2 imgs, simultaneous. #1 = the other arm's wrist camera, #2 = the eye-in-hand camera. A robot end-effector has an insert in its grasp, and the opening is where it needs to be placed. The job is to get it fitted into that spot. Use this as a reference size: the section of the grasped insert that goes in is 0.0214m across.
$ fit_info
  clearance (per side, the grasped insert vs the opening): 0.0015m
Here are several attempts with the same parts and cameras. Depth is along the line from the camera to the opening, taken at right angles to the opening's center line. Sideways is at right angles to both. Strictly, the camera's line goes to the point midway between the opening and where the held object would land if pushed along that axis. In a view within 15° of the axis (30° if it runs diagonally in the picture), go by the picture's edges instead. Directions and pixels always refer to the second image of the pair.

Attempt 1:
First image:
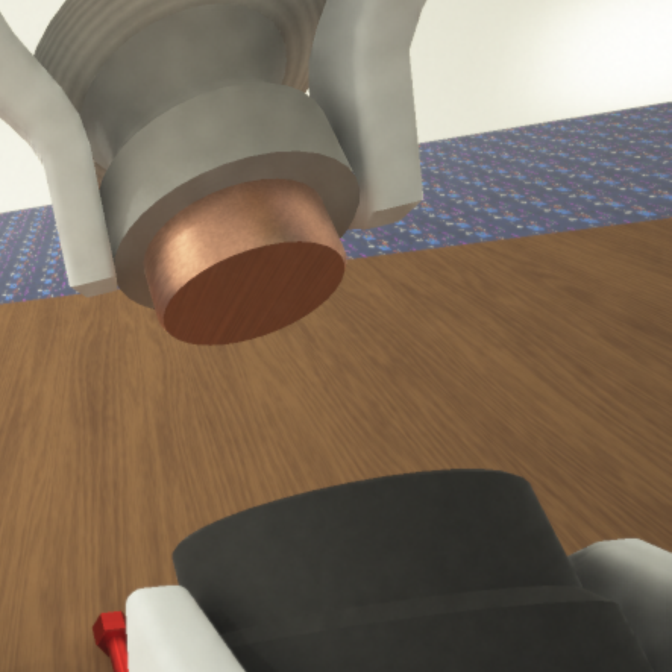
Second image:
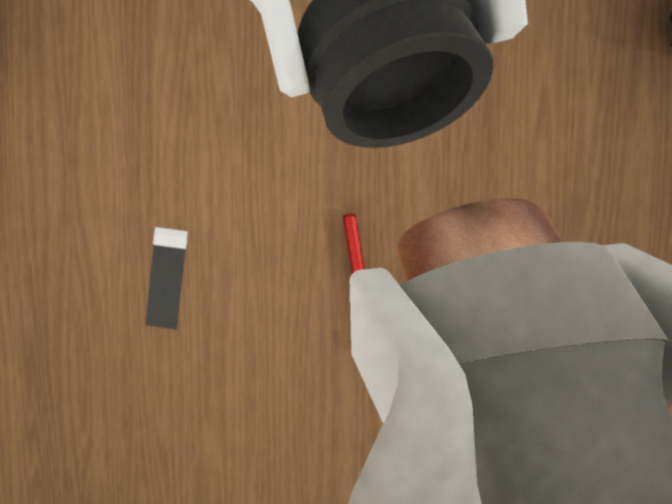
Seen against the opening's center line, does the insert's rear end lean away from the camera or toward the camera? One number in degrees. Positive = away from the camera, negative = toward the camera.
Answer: 0

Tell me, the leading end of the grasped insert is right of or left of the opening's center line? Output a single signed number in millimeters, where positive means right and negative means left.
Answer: 0

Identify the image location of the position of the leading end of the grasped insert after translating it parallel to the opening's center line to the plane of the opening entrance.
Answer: (405, 100)

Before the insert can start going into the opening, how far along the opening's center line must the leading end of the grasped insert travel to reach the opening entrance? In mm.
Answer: 28 mm

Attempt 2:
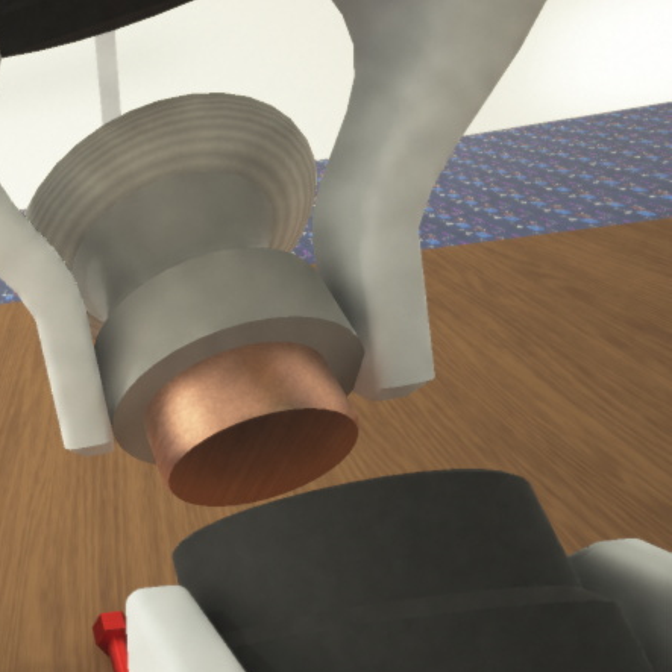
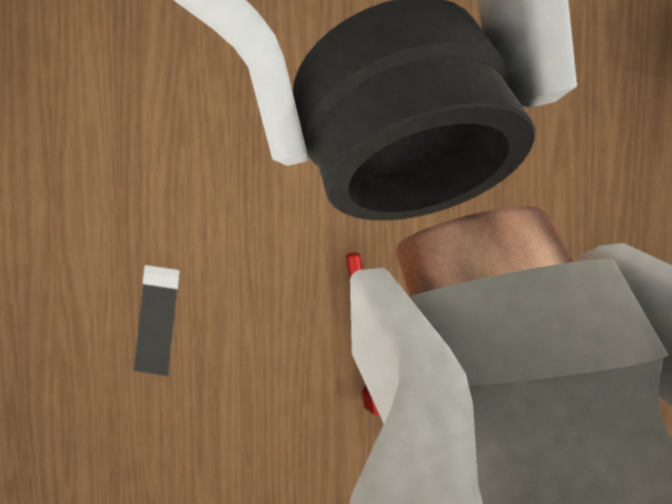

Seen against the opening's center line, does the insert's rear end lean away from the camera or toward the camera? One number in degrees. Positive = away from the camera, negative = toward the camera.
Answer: +10

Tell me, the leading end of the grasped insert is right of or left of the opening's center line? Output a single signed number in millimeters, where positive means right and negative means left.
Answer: +2

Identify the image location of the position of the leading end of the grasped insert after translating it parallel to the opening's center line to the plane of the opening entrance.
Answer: (441, 183)

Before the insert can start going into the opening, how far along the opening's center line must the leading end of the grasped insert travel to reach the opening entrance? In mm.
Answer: 9 mm

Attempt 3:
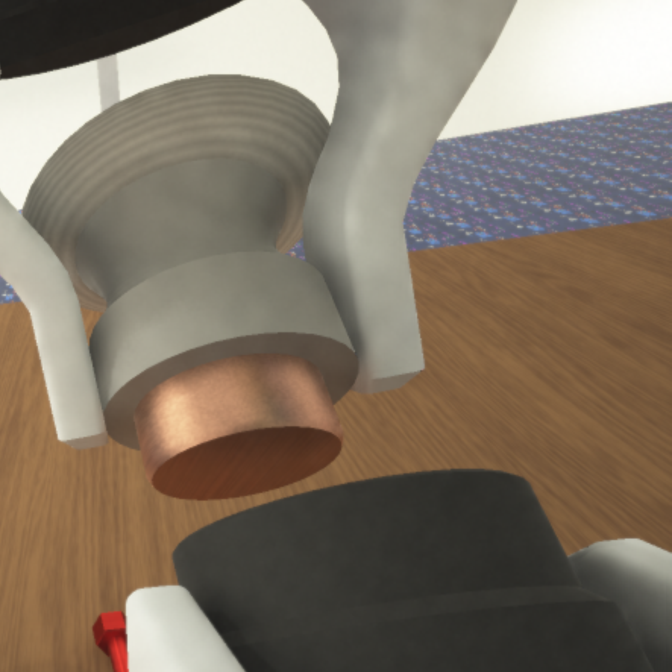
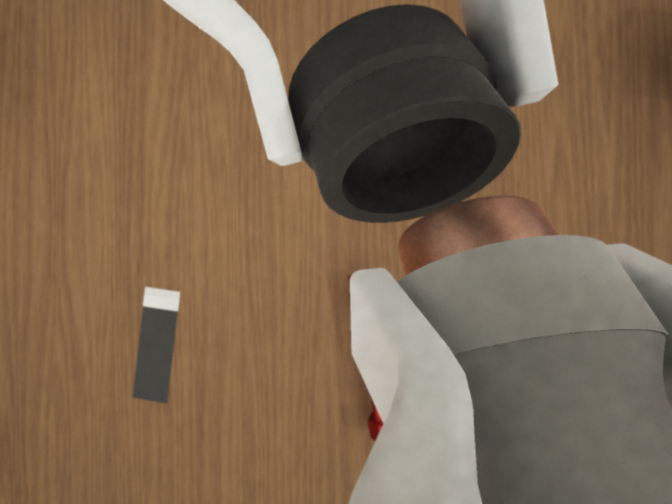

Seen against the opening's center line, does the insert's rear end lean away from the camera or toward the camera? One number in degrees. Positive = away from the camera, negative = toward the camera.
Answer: +2

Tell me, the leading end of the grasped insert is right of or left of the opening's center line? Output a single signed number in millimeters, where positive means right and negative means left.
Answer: +3

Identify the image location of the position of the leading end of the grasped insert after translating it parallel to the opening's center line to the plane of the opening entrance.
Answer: (441, 185)

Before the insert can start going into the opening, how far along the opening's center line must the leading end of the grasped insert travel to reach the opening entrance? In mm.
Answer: 9 mm
